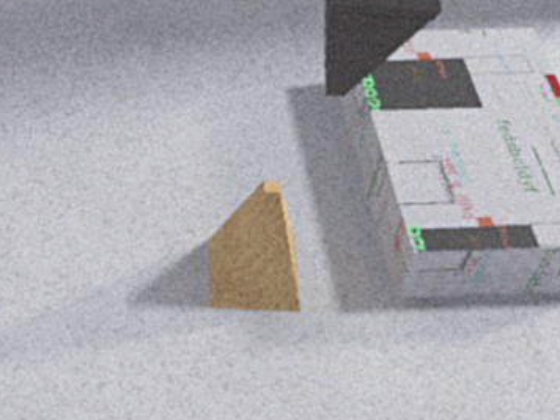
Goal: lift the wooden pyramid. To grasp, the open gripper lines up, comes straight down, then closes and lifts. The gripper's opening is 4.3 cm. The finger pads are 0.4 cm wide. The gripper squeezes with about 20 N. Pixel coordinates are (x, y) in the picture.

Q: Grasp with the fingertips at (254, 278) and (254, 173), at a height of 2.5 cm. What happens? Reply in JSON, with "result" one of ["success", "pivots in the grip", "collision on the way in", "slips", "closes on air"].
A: {"result": "success"}
